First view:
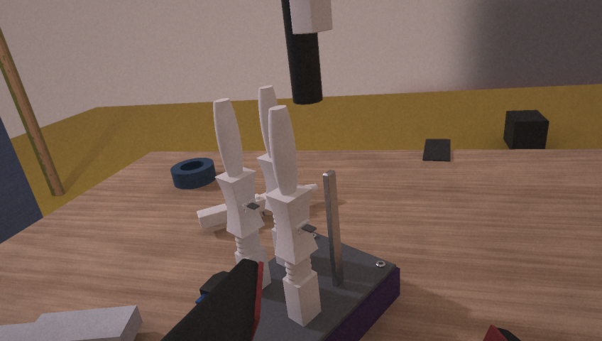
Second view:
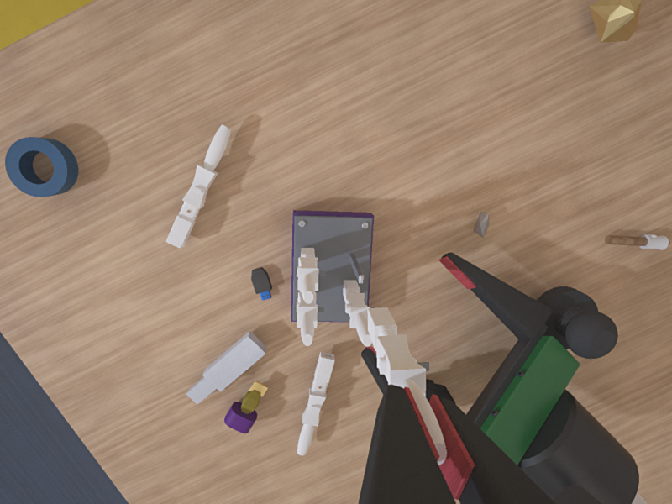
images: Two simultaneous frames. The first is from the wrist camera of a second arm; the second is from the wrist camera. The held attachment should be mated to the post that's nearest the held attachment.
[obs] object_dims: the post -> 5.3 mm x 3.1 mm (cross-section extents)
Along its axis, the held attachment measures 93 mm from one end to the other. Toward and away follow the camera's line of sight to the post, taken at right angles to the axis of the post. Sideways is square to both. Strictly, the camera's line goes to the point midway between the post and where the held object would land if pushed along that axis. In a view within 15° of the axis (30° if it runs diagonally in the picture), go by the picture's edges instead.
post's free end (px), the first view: (328,171)
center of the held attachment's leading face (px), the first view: (313,31)
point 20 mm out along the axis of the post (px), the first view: (325,126)
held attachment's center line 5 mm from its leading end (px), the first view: (311,16)
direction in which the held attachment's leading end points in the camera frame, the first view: [0.11, 0.91, 0.40]
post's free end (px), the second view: (361,279)
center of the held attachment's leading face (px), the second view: (377,319)
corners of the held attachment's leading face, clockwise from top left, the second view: (367,308), (387,307), (387,330), (367,331)
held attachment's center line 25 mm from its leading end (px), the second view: (387,342)
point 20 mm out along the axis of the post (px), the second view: (366,290)
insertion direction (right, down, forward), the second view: [-0.06, -0.23, 0.97]
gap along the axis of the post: 56.0 mm
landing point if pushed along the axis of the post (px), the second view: (362,284)
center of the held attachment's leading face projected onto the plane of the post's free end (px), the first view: (325,174)
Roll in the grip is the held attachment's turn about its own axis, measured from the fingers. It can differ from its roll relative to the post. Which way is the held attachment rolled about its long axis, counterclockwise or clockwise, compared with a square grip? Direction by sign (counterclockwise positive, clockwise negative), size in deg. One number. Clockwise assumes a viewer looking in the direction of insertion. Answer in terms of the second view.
21
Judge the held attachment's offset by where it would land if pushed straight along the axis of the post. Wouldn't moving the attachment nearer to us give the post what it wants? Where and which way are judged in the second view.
Yes
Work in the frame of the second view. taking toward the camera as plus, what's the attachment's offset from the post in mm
-2.6 mm
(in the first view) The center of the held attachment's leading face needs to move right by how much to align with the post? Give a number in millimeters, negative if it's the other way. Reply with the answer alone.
1.5
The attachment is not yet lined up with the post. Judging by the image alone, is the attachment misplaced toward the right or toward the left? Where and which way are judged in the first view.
Toward the left
